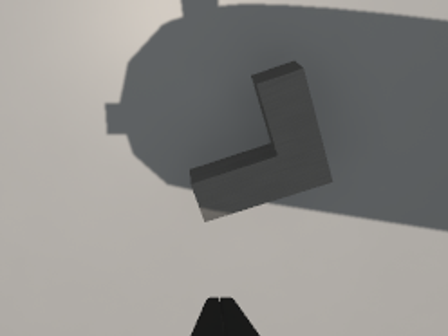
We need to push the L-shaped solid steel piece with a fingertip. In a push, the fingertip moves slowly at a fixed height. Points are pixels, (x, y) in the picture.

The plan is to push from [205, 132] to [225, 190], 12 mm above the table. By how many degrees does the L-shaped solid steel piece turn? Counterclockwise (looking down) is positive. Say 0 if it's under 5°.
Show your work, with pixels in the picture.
In the picture, it goes mostly down.
The center of mass is at [268, 152].
The push's line passes left of the center of mass.
Pushing down, left of the center of mass, turns it counterclockwise.
Answer: 21
